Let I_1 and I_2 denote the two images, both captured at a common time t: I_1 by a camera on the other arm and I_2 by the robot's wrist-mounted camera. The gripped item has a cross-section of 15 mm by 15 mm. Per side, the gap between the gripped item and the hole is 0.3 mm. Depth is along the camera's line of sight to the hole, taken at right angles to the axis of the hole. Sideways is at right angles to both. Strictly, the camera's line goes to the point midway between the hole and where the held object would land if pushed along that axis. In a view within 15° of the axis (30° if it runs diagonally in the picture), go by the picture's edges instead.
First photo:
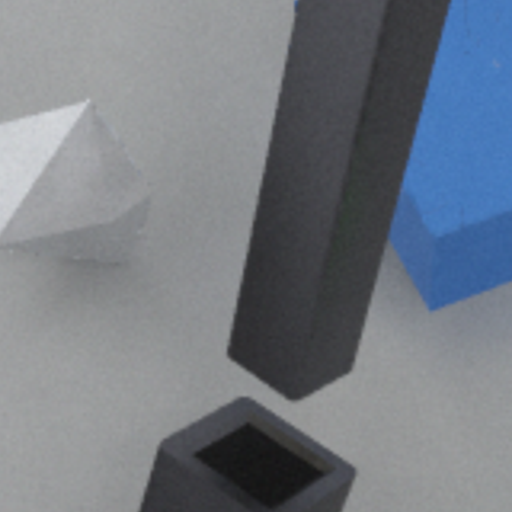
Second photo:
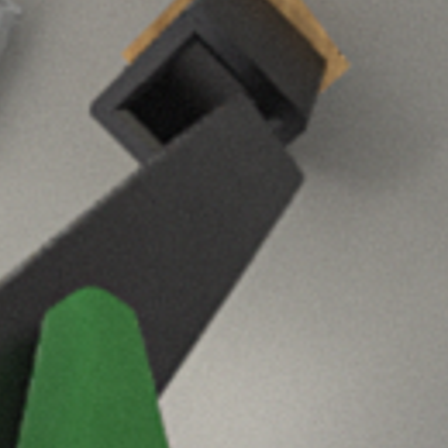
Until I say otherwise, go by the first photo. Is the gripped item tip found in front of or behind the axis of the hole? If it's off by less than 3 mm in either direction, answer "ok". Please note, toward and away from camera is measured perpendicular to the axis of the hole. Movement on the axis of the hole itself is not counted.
Behind
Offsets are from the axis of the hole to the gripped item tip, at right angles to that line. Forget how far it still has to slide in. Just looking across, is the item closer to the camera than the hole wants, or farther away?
farther away
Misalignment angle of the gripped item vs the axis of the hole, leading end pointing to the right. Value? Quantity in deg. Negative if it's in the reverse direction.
5
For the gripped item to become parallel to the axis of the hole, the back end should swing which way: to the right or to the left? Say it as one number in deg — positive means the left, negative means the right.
-5
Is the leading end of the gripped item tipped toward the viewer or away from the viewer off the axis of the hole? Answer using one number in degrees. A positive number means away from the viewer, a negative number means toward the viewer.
5
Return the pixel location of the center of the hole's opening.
(260, 457)
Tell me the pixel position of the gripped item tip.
(289, 361)
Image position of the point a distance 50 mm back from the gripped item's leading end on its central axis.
(357, 76)
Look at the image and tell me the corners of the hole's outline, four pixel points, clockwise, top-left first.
(192, 448), (250, 415), (325, 466), (270, 503)
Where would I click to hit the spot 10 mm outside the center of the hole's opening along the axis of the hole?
(277, 407)
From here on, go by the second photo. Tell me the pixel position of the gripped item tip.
(231, 166)
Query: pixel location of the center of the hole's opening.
(196, 116)
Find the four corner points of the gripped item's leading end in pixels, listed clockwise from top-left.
(156, 152), (240, 89), (308, 180), (222, 239)
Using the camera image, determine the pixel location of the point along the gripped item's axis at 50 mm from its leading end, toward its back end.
(115, 290)
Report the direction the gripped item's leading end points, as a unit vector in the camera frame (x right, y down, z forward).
[0.43, -0.37, 0.82]
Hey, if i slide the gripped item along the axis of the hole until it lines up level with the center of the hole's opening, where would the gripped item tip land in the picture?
(248, 133)
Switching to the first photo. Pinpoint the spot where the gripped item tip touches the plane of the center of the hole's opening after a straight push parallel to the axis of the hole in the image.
(265, 430)
